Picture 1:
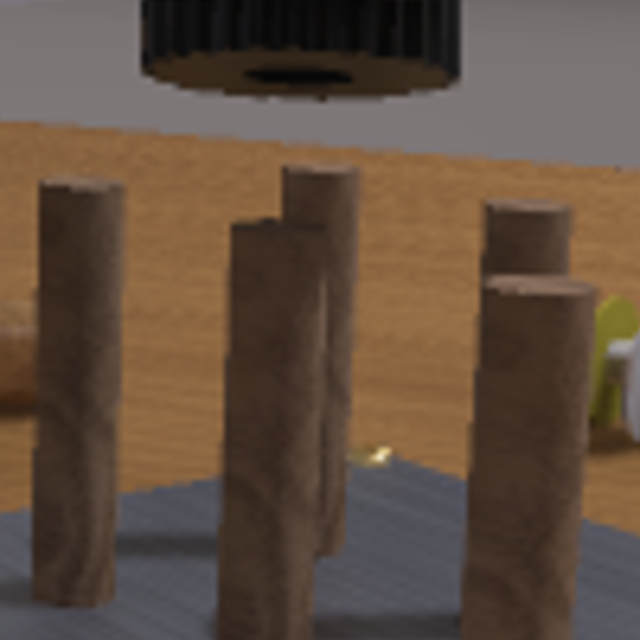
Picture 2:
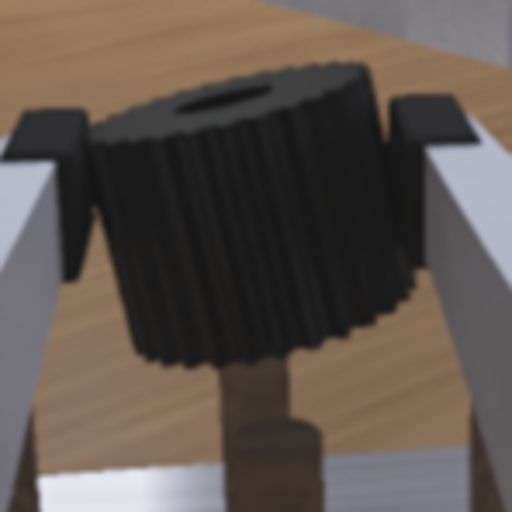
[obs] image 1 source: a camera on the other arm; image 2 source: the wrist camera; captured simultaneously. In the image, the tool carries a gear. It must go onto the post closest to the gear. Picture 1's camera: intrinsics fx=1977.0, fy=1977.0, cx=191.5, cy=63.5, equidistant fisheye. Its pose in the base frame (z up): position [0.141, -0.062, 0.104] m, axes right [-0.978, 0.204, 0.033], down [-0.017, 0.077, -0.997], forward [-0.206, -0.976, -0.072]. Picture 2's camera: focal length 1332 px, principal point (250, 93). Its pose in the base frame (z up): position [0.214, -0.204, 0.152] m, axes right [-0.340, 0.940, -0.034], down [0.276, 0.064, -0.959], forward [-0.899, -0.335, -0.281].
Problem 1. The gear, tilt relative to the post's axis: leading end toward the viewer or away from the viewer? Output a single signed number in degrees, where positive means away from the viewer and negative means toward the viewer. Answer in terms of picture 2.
-7
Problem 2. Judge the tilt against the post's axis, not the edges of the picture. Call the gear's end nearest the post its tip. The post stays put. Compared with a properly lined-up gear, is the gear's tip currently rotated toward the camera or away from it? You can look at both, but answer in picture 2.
The tip is rotated 7° toward the camera.
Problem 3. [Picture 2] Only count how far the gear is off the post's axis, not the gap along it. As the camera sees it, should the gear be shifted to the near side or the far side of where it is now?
the near side
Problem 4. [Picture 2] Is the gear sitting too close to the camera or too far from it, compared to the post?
Too far
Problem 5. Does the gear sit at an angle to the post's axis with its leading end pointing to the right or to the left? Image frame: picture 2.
Right
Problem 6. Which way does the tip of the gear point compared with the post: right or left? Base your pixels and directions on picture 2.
Right
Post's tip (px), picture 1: (280, 226)
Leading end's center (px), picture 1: (299, 76)
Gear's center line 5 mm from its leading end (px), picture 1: (301, 26)
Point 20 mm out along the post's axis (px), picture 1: (287, 23)
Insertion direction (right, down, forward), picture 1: [-0.03, 1.00, 0.07]
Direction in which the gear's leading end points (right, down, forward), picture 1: [-0.04, 0.99, -0.16]
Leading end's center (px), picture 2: (274, 309)
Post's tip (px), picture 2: (278, 439)
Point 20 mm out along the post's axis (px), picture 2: (273, 271)
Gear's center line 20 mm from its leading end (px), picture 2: (231, 132)
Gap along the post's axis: 15 mm
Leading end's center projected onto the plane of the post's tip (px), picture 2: (278, 431)
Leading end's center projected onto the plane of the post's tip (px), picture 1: (293, 225)
